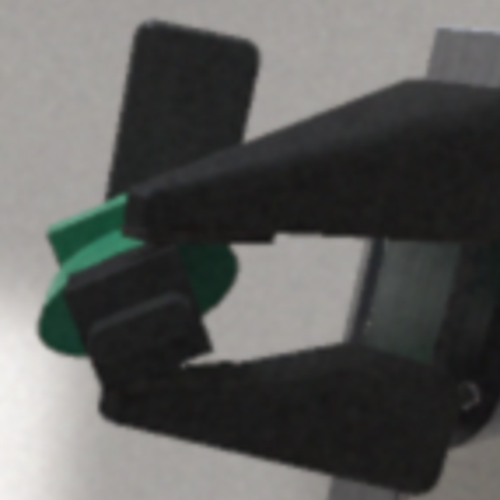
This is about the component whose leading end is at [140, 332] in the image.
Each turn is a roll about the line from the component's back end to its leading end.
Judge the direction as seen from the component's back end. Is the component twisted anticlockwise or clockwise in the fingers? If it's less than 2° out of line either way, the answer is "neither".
Clockwise
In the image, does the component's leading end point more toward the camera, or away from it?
Toward
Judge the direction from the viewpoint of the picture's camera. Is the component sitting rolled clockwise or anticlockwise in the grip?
Anticlockwise
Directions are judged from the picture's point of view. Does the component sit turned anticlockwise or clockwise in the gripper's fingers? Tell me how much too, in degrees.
Anticlockwise, 29.4°
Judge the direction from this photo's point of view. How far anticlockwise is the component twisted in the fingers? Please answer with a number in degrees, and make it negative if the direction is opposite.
29.4
